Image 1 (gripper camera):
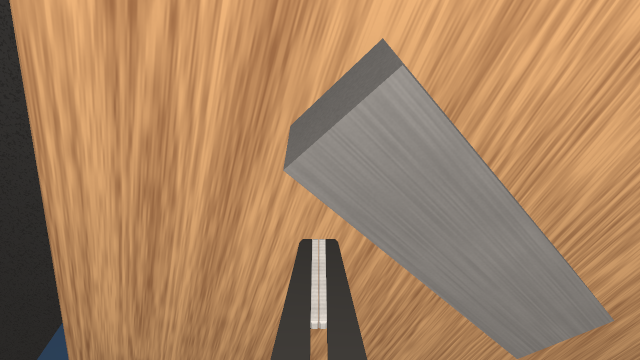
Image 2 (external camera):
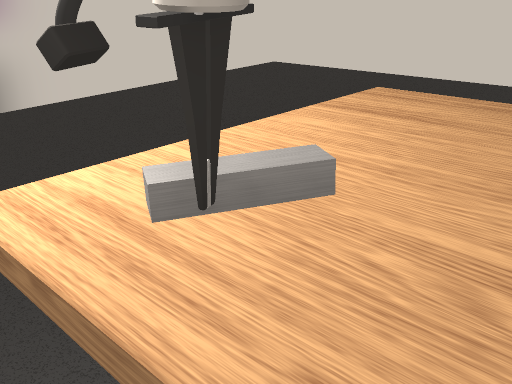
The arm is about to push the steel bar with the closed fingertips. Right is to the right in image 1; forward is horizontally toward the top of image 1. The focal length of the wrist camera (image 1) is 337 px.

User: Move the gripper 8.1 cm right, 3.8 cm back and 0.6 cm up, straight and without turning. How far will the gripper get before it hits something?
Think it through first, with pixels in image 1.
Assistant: Path of the gripper's tip: (318, 242) to (505, 315)
Height above the table: 1.5 cm to 2.2 cm
After 4.3 cm, a finger hits the steel bar at (444, 300).
Answer: About 4.3 cm

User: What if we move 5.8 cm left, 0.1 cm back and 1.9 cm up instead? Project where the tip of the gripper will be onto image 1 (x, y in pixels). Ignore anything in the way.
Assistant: (146, 286)

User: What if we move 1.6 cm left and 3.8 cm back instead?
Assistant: (282, 303)

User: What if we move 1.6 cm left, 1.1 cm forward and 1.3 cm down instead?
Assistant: (279, 198)

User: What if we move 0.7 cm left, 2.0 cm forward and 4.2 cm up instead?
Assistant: (289, 305)
